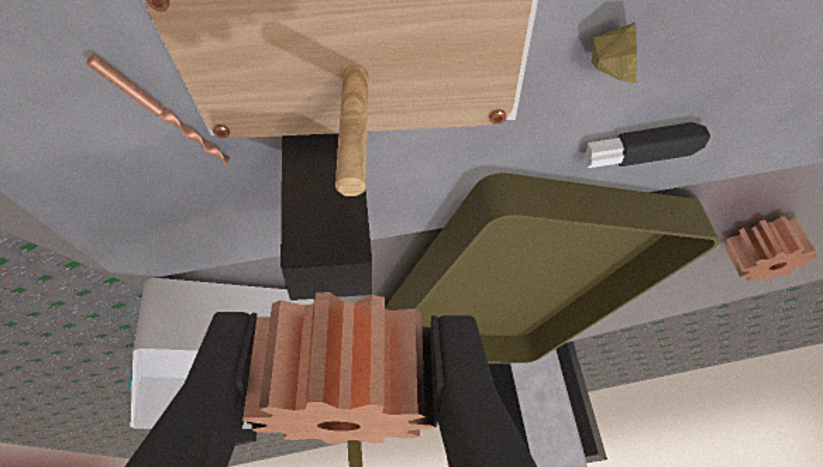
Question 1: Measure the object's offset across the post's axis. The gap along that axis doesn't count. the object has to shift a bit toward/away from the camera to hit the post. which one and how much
away, 1 mm
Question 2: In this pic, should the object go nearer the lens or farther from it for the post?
Farther
